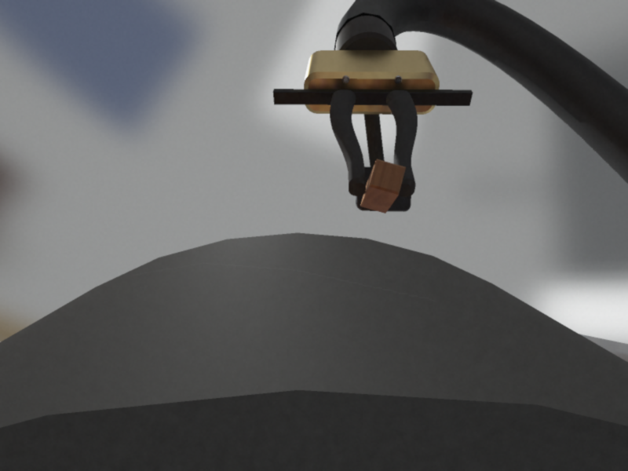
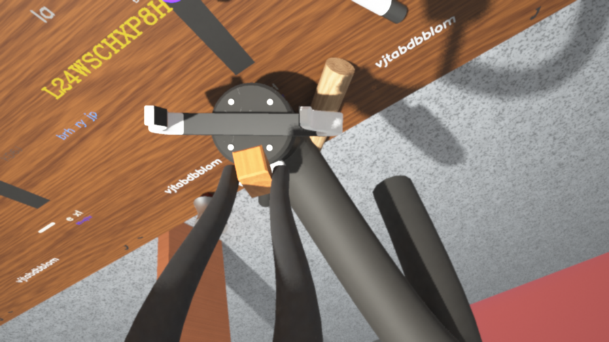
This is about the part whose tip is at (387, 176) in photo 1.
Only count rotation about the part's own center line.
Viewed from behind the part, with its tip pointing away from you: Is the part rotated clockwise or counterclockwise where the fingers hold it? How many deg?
14.4 degrees counterclockwise
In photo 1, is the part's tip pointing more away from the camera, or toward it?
Toward
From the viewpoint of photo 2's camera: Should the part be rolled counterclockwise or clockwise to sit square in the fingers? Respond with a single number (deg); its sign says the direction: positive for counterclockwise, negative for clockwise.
-14.4
